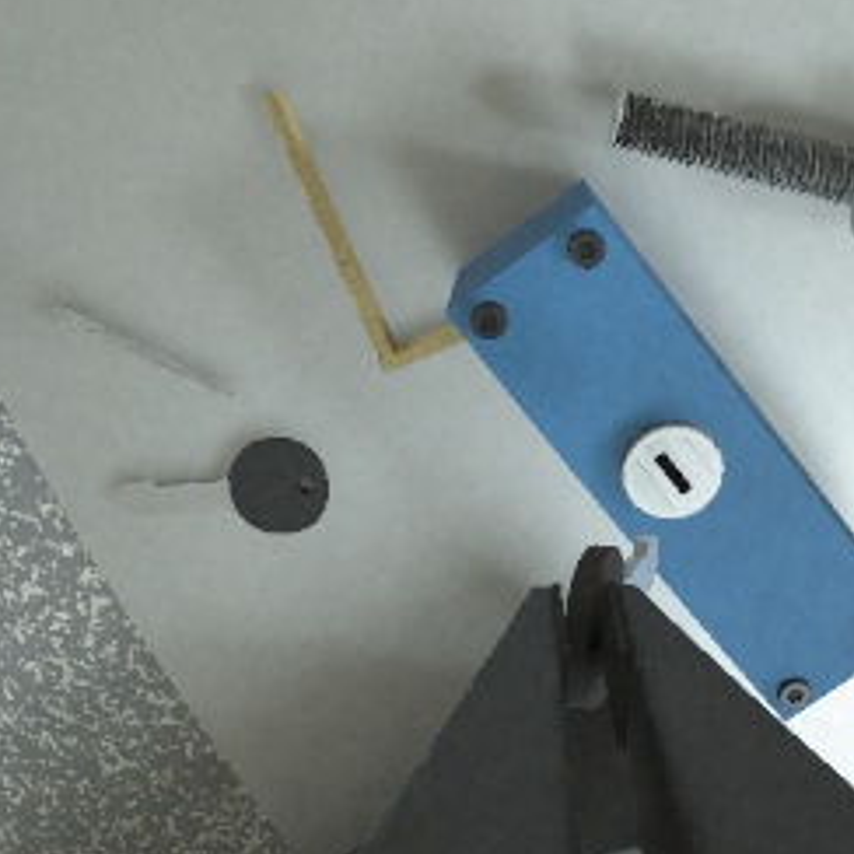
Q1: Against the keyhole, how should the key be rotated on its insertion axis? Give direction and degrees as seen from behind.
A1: Anticlockwise 37°

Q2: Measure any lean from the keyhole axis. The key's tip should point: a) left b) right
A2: a

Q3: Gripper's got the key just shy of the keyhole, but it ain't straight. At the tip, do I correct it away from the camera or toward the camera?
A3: Toward

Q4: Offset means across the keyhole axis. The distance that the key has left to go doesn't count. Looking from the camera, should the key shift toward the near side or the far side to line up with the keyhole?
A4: Near side

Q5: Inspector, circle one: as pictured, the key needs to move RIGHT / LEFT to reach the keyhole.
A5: Right

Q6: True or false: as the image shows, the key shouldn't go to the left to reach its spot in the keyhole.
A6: True

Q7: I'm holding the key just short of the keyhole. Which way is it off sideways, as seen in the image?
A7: Left.
